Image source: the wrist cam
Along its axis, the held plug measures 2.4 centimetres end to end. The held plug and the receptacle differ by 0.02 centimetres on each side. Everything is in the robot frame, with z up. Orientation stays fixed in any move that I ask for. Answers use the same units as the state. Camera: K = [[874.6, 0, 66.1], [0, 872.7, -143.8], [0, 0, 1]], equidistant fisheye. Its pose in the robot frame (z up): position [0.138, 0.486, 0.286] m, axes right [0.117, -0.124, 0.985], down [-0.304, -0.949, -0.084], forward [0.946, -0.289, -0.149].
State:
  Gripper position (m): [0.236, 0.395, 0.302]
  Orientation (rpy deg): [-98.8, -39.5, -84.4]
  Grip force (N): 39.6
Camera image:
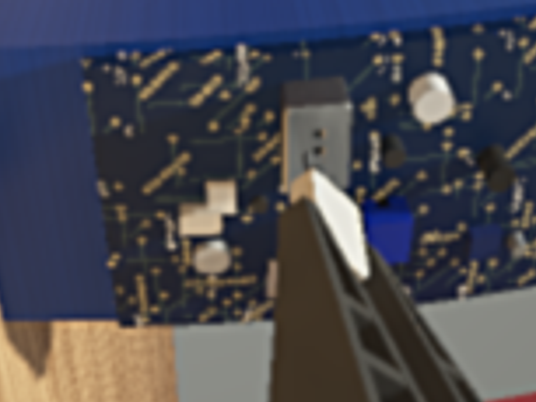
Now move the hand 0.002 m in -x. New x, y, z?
[0.234, 0.395, 0.302]
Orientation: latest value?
[-98.8, -39.5, -84.4]
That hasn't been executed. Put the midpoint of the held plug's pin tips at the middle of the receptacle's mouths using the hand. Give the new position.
[0.239, 0.396, 0.302]
